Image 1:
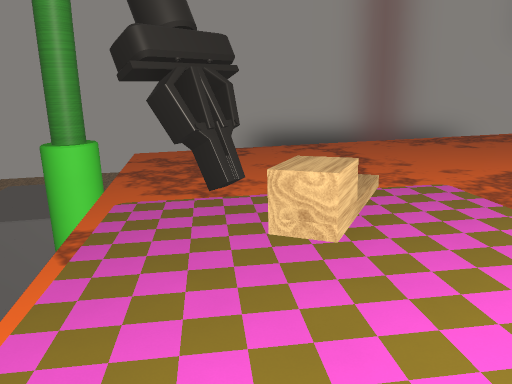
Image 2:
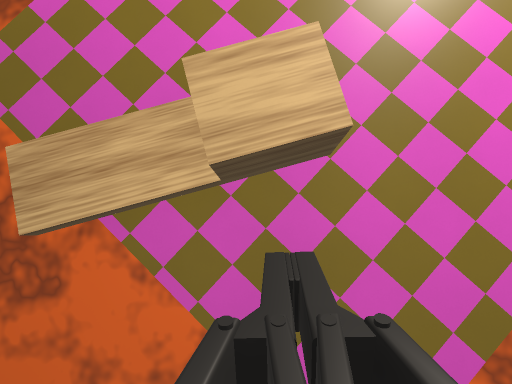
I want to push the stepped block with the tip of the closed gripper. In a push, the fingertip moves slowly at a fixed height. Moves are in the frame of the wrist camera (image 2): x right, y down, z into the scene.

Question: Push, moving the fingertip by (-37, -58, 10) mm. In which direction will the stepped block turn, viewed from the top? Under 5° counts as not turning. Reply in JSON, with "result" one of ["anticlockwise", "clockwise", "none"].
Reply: {"result": "clockwise"}

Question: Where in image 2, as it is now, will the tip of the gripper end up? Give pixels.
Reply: (209, 148)

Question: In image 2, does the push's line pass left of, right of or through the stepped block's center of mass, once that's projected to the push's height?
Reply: Left of it

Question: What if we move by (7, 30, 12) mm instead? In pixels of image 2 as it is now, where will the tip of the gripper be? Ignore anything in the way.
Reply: (301, 332)

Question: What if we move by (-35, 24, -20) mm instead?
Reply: (201, 352)
